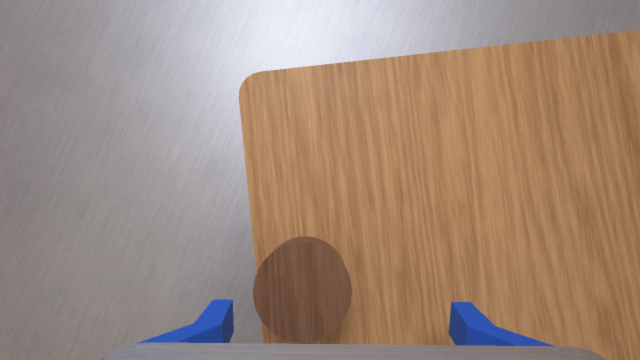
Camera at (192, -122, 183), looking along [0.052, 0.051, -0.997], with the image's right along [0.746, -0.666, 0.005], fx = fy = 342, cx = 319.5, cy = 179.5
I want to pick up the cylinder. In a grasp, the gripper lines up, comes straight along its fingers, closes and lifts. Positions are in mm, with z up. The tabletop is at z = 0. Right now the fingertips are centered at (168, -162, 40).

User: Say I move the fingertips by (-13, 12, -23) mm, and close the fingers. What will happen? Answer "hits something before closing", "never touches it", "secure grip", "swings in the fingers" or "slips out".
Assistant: secure grip
